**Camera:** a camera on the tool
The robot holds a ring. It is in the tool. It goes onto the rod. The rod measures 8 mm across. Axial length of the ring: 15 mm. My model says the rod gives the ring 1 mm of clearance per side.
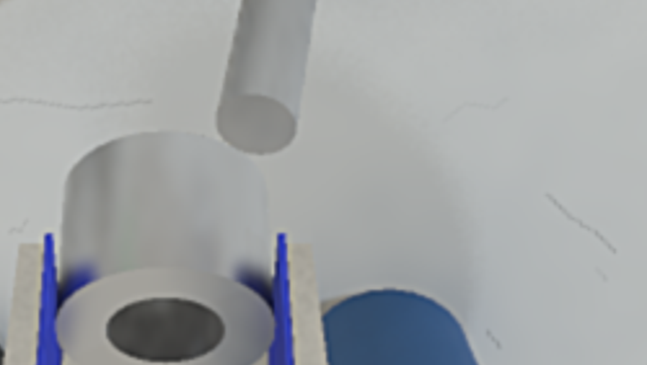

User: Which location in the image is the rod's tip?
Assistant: (255, 124)

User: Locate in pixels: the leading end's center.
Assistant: (165, 194)

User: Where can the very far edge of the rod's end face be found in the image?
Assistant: (249, 153)

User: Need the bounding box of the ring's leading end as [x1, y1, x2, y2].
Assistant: [63, 128, 267, 254]

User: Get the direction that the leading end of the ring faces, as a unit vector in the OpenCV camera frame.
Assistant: [0.00, -0.73, 0.68]

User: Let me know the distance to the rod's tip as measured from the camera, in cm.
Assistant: 14.7 cm

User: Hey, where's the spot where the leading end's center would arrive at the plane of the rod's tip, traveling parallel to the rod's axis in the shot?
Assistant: (188, 98)

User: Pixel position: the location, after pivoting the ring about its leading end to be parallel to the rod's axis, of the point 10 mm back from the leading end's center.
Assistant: (145, 276)

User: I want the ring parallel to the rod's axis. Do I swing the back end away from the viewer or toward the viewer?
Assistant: Toward

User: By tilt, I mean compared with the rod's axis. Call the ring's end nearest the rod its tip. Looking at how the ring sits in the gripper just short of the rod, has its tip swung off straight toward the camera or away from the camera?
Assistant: Its tip has swung 6° toward the camera.

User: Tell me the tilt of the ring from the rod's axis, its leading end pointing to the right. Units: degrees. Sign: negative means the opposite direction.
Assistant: -11

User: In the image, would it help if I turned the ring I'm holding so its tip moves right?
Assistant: Yes

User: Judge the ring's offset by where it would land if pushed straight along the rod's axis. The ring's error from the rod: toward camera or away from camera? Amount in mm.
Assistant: Toward camera, 2 mm.

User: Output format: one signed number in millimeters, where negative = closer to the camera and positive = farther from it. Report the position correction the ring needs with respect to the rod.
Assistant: 2
